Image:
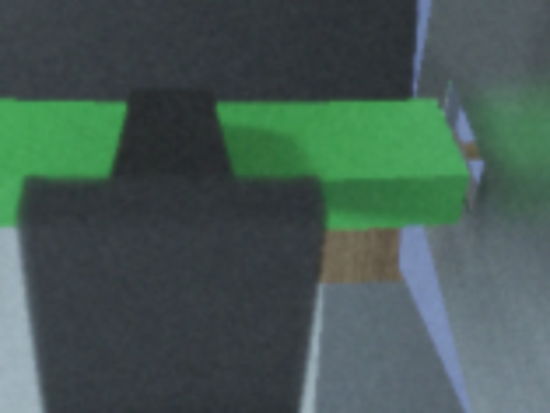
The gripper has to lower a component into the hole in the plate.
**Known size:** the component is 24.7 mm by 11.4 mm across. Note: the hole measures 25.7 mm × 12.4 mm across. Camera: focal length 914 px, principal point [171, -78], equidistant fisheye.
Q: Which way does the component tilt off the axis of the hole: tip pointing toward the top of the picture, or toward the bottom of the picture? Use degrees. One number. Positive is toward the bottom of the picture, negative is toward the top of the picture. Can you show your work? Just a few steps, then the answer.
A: Tip at [450, 159]
50 mm back along its center line: [186, 165]
If it were straight, that would be at [186, 163]
The difference has a component of 1.1 px toward the bottom of the picture
At about 5.37 px/mm, that's 1.1 / 5.37 = 0.2 mm
Its back end leans asin(0.2 / 50) = 0° that way
Answer: 0
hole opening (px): [459, 144]
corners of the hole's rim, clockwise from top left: [450, 79], [482, 163], [469, 212], [440, 127]
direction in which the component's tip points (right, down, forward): [1.00, 0.00, -0.01]
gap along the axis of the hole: 3.0 mm
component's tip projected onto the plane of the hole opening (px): [465, 158]
